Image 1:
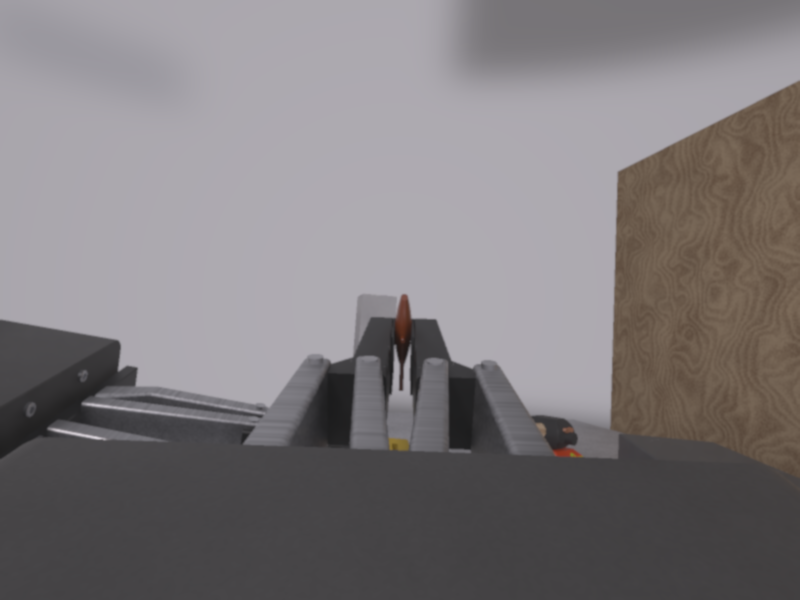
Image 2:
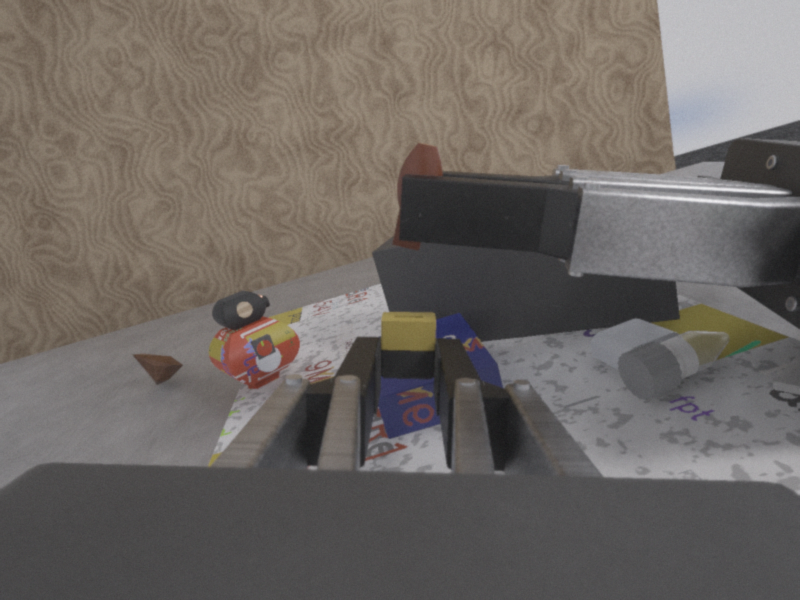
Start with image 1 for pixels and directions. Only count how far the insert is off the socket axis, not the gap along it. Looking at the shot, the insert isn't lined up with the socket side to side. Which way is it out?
Left
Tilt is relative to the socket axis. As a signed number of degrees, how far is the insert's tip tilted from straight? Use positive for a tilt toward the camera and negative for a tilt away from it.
-12°
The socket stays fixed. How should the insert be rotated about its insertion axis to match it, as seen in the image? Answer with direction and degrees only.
counterclockwise 5 degrees
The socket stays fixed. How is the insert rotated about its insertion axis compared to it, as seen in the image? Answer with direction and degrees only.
clockwise 5 degrees
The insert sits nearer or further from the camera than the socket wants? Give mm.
Further, 1.4 mm.
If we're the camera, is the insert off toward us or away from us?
away from us
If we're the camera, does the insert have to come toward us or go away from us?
toward us
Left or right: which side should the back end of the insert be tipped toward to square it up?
Right
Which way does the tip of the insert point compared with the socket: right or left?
Right
